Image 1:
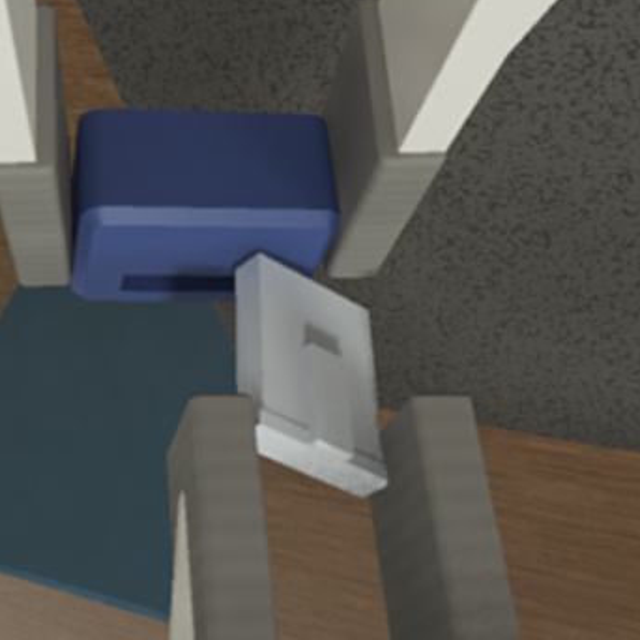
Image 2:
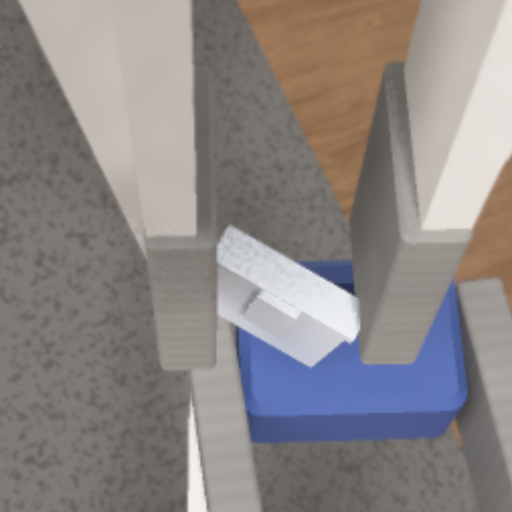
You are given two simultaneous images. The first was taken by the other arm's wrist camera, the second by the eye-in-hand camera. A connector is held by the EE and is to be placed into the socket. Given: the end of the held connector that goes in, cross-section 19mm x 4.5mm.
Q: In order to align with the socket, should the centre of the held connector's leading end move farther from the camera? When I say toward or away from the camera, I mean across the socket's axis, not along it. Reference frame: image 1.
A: yes
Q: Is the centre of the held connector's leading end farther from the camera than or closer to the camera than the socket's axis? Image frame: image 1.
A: closer
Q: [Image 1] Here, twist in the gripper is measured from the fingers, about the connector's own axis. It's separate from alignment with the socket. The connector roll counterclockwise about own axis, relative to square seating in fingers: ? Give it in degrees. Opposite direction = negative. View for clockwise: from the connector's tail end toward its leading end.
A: -31
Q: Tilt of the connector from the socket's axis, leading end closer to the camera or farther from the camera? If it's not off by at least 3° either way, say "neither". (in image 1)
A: farther
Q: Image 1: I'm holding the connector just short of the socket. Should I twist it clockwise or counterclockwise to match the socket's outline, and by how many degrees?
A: Counterclockwise, 30 degrees.
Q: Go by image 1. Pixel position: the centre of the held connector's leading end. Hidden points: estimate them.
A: x=303, y=288
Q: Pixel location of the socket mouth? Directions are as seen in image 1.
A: x=193, y=283
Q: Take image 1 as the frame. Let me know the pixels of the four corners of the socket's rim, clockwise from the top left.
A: x=123, y=274, x=268, y=276, x=260, y=292, x=119, y=291
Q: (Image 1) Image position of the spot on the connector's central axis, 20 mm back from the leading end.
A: x=311, y=425
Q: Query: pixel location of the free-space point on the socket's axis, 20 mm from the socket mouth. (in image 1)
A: x=205, y=428
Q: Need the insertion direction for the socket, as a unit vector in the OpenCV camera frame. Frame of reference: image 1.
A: [-0.04, -0.85, 0.52]
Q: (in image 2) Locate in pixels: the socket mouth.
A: x=350, y=298
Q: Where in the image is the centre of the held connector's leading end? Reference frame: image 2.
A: x=260, y=321
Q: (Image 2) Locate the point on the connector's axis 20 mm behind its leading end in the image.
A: x=284, y=291
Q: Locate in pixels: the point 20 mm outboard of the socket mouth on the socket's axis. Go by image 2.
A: x=365, y=241
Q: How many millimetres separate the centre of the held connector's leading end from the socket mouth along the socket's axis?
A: 3 mm
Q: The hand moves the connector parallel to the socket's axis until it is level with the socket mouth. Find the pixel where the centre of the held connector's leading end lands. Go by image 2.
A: x=259, y=328
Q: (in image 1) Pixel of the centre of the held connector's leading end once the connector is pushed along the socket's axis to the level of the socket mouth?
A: x=300, y=269
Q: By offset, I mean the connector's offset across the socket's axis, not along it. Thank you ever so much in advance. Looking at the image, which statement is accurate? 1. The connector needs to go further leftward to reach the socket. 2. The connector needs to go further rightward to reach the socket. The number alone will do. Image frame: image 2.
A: 2
